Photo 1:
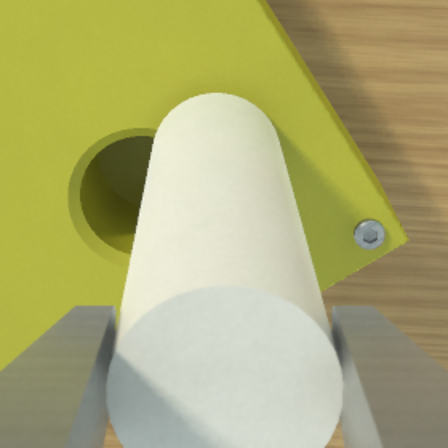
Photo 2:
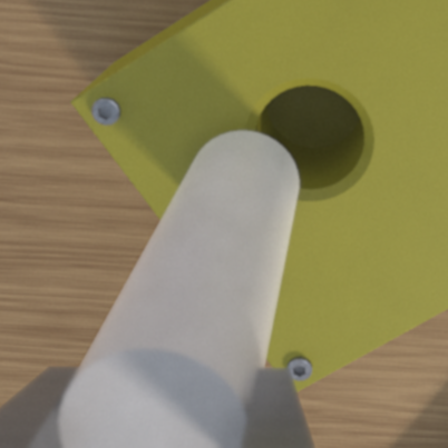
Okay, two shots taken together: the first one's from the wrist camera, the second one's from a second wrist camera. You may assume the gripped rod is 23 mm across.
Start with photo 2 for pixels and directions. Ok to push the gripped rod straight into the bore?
Not yet. Move the gripped rod 11.3 mm to the right and 11.7 mm nearer to the camera. Then guide it straight in.
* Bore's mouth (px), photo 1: (142, 200)
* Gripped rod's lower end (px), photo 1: (216, 156)
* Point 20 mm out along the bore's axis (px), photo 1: (132, 238)
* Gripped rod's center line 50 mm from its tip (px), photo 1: (220, 259)
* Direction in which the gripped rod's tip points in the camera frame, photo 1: [-0.02, -0.31, 0.95]
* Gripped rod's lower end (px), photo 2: (244, 182)
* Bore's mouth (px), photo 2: (309, 141)
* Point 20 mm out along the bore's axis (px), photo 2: (304, 174)
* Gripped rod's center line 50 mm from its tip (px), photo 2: (204, 294)
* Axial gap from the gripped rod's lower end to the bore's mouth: 1.5 mm
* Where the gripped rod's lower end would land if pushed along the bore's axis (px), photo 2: (245, 179)
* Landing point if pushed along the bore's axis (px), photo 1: (216, 153)
